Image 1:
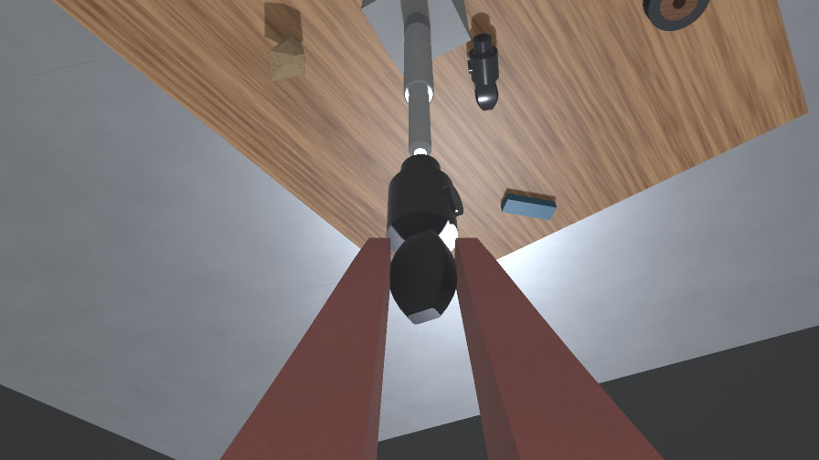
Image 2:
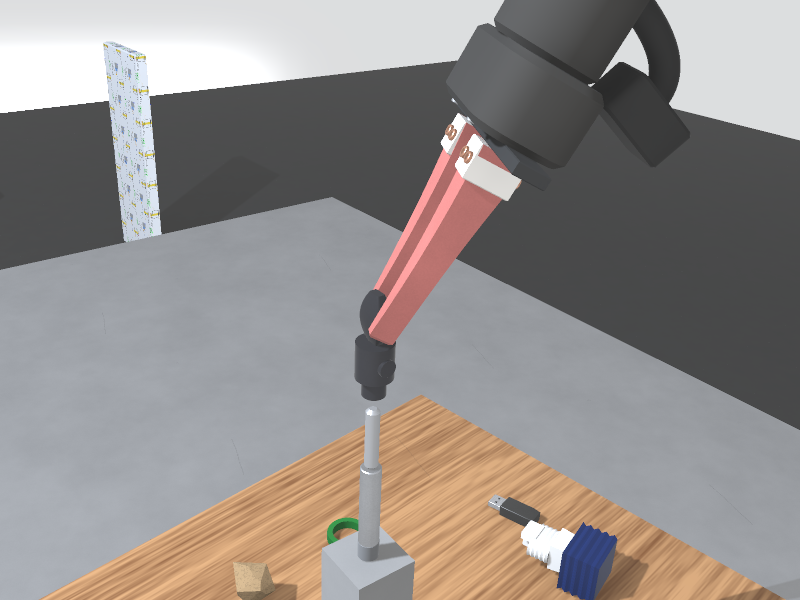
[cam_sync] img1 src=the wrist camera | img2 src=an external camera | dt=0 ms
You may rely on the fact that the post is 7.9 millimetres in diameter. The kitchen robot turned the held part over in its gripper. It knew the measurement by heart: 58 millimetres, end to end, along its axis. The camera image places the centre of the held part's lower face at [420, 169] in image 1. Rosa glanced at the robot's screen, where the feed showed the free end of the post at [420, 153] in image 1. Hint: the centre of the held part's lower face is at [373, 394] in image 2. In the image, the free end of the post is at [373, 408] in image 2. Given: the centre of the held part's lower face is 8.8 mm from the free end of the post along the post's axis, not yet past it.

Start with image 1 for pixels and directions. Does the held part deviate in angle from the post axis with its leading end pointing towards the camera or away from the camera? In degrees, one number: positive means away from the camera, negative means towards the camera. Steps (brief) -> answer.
Leading end at [420, 169]
50 mm back along its center line: [423, 289]
If it were straight, that would be at [423, 289]
The difference has a component of 0.0 px towards the camera
At about 2.39 px/mm, that's 0.0 / 2.39 = 0.0 mm
Its tail end leans asin(0.0 / 50) = 0° that way
=> 0
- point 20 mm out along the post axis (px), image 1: [421, 192]
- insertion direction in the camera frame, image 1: [0.00, -0.71, 0.70]
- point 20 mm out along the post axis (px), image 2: [374, 375]
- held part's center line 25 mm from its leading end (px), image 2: [375, 352]
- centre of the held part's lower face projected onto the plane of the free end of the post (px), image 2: [373, 408]
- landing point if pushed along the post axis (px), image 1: [420, 153]
